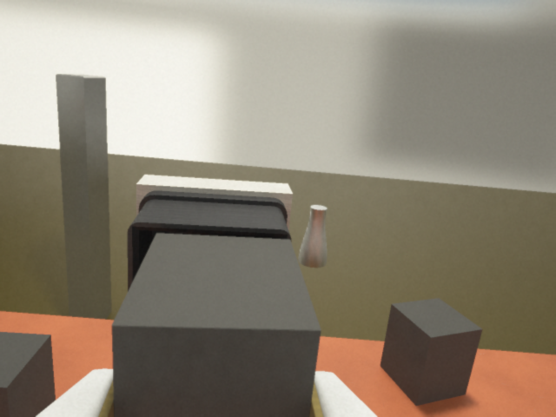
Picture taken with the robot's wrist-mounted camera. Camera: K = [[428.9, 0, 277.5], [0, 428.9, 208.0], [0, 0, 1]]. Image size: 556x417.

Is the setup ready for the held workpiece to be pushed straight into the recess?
Not yet. Shift the held workpiece 0.48 cm left and 0.26 cm farther from the camera. Then push it straight in.
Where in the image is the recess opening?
(208, 299)
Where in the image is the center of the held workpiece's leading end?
(221, 295)
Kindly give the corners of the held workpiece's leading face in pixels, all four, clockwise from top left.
(156, 232), (290, 239), (278, 351), (155, 349)
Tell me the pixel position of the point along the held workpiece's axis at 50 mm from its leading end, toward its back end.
(216, 387)
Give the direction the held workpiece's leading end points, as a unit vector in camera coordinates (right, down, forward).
[-0.10, -0.30, 0.95]
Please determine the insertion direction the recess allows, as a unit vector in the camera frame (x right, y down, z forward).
[-0.10, -0.30, 0.95]
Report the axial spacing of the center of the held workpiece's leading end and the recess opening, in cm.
0.14 cm
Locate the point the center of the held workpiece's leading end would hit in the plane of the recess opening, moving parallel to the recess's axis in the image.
(221, 293)
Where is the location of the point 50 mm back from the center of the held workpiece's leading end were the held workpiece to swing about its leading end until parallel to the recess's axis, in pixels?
(216, 387)
